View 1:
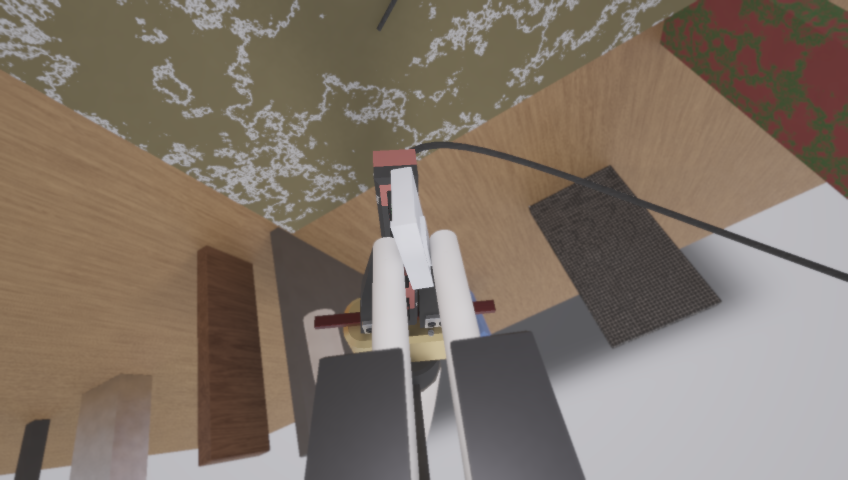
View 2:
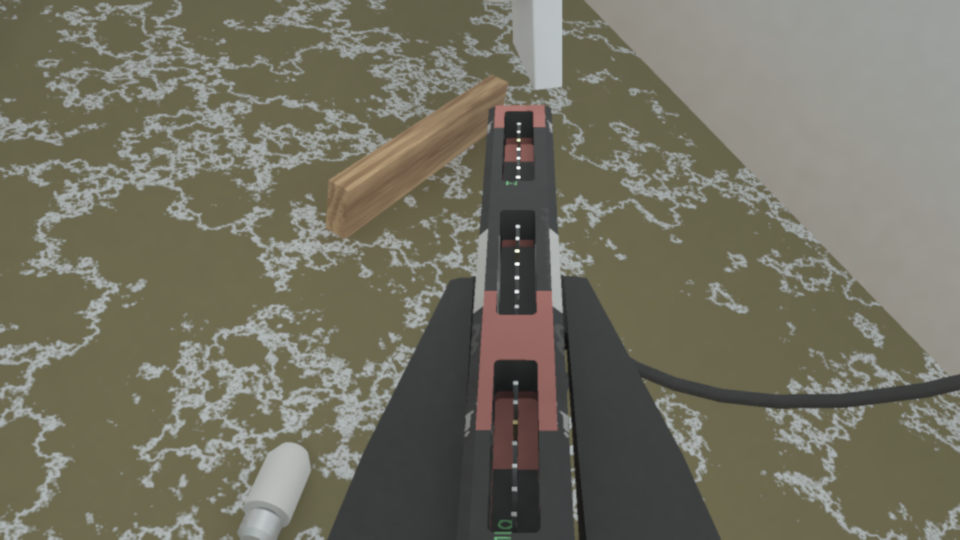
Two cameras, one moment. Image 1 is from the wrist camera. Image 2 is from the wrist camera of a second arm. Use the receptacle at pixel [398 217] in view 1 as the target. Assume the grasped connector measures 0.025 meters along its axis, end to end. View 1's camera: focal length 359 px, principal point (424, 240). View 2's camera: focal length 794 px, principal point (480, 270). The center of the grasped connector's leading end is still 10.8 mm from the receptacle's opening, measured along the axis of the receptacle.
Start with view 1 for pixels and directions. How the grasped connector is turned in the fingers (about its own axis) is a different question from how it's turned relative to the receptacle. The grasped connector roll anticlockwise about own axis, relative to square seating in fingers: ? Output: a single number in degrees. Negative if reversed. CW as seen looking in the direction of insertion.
5

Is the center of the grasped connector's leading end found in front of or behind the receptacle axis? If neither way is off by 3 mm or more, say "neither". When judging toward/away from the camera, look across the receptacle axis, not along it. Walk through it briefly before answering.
View 1: leading end at (410, 203), receptacle at (398, 217)
View 2: leading end at (536, 63), receptacle at (518, 143)
Let g be the gap along the axis, d the offset away from view 1's camera, and s the offset to the right in view 1
s ≈ 5.1 mm
In view 1 it looks -4.8 mm out along the axis: 0.77 g + 0.64 d - 0.01 s = -4.8
In view 2 it looks 19.7 mm out along the axis: 0.87 g - 0.5 d + 0.01 s = 19.7
Solving: g = 10.8 mm, d = -20.5 mm
Final answer: in front

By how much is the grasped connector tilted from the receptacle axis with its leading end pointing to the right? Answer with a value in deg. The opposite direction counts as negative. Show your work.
Leading end at (410, 203)
20 mm back along its center line: (413, 248)
If it were straight, that would be at (415, 250)
The difference has a component of 1.5 px to the left
At about 3.17 px/mm, that's 1.5 / 3.17 = 0.5 mm
Its tail end leans asin(0.5 / 20) = 1° that way, so its leading end points to the right
Final answer: 1

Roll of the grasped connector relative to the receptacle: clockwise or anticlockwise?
anticlockwise

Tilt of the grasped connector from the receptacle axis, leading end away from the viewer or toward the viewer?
away

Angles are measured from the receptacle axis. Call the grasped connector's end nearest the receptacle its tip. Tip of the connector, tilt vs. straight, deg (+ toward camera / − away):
-3°
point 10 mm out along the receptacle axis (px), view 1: (399, 237)
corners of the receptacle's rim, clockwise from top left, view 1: (386, 190), (406, 189), (407, 240), (391, 241)
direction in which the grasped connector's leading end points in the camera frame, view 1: [-0.08, -0.78, 0.62]
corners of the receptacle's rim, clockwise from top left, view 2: (504, 111), (533, 110), (534, 181), (501, 181)
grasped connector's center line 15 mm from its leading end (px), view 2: (534, 4)
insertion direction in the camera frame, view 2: [0.04, 0.78, 0.63]
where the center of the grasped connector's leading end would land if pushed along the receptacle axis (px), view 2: (536, 102)
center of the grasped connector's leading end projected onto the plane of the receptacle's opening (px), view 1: (407, 181)
